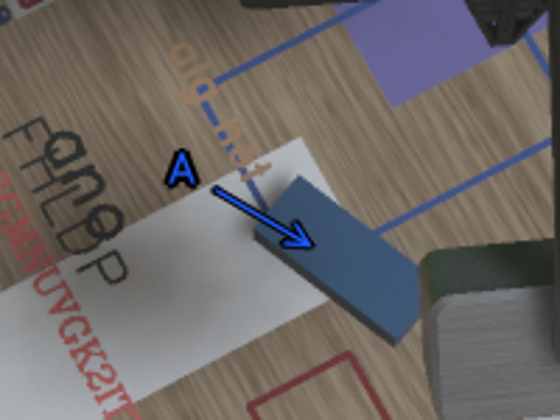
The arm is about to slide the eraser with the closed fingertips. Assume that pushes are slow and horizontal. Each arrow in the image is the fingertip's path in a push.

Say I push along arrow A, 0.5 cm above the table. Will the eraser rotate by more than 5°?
No
